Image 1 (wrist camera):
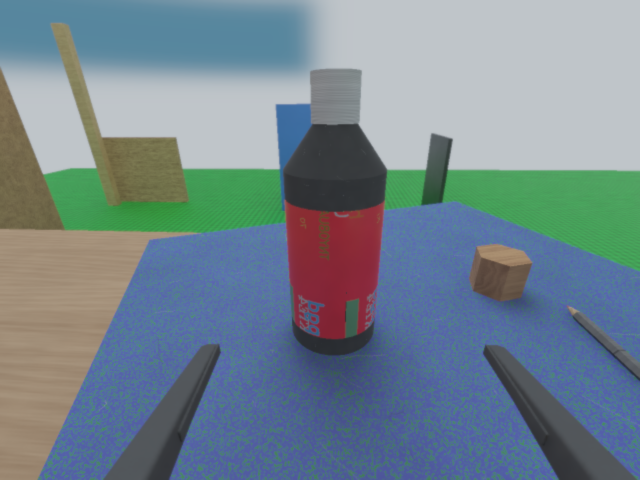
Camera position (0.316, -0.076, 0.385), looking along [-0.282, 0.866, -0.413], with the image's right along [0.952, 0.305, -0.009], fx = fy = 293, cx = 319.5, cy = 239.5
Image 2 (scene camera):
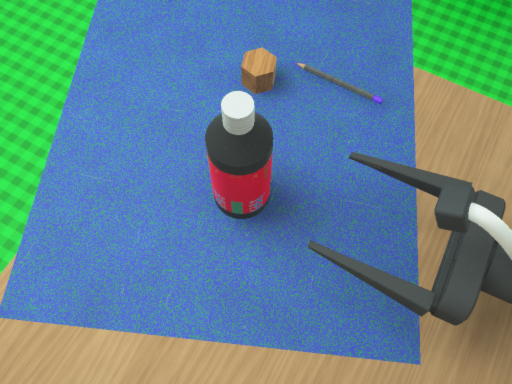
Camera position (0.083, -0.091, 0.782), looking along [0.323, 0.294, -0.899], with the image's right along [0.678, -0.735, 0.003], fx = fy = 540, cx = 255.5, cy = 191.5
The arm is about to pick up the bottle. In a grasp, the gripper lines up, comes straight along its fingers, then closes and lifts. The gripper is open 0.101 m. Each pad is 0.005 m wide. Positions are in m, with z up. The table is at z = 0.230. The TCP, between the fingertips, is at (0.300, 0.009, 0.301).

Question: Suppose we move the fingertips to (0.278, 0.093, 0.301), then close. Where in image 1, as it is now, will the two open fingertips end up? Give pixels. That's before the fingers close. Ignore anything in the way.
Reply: (267, 248) and (422, 248)

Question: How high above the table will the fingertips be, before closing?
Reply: 0.071 m

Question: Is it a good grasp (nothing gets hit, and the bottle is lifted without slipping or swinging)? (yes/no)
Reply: yes

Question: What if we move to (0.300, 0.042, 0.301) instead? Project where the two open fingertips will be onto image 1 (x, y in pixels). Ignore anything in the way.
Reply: (260, 299) and (471, 299)

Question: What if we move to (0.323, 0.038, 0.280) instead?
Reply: (303, 347) and (515, 348)

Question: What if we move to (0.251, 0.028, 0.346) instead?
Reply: (131, 211) and (368, 210)

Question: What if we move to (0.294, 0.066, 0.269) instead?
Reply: (275, 317) and (442, 317)

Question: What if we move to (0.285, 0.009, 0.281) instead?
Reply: (196, 374) and (433, 376)

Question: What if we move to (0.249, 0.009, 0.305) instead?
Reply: (117, 314) and (352, 315)

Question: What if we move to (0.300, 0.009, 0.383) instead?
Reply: (175, 118) and (552, 114)

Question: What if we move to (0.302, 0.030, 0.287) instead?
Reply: (254, 338) and (472, 338)
